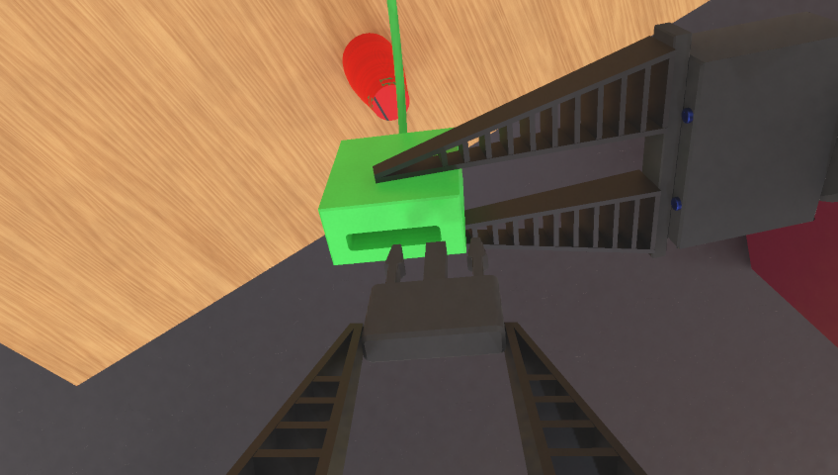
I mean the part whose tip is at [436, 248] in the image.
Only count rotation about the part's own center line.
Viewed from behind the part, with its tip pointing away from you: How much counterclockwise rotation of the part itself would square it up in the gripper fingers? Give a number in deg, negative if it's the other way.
-6
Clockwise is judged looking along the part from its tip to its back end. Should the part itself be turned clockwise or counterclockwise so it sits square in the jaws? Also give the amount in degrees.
counterclockwise, 6°
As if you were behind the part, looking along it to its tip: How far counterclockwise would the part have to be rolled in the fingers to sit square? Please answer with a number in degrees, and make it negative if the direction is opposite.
-6
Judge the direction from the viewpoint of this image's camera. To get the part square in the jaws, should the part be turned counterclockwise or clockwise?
clockwise
